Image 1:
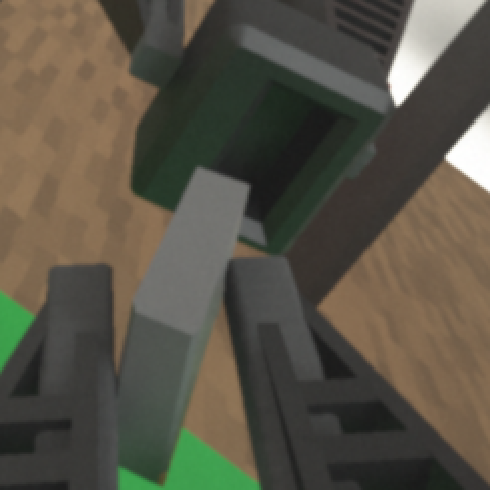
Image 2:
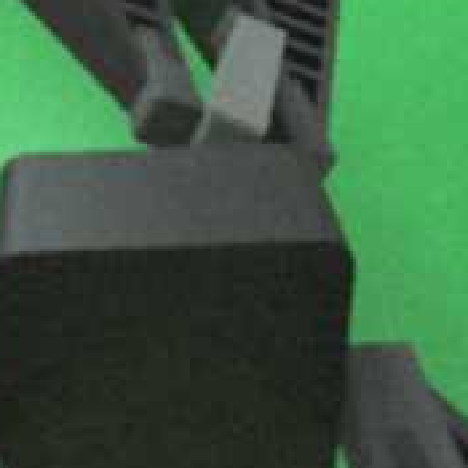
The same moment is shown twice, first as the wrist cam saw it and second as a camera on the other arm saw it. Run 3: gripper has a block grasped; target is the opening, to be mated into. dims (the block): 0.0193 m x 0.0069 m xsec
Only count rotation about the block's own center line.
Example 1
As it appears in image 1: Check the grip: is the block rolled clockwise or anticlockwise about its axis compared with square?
Clockwise
